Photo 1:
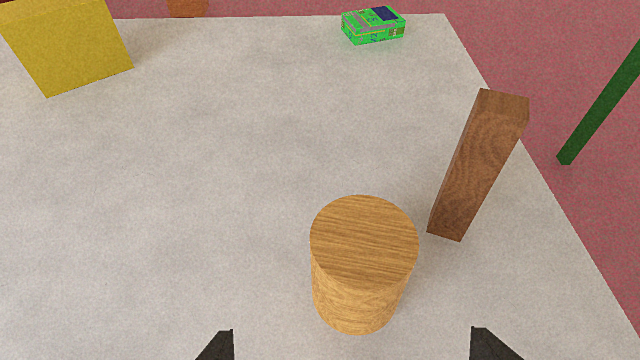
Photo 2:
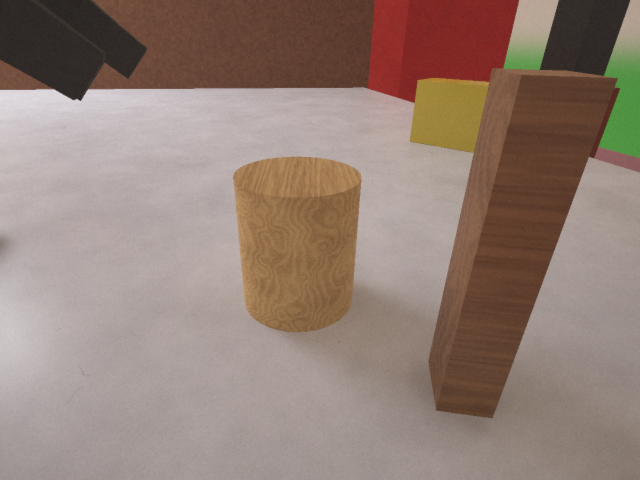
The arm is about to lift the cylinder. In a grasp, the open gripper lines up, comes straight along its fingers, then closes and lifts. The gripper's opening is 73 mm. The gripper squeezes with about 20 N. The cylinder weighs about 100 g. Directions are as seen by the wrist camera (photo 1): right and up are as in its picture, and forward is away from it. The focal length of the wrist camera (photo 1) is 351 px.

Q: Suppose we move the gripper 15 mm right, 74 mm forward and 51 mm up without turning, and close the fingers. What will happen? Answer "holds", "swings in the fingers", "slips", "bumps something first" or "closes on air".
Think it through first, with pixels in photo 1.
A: Open fingertips: [298, 184] and [438, 183]
Their height above the table: 87 mm
Way in: clear.
Between the pads: nothing. They close 17 mm to the side of it.
Answer: closes on air
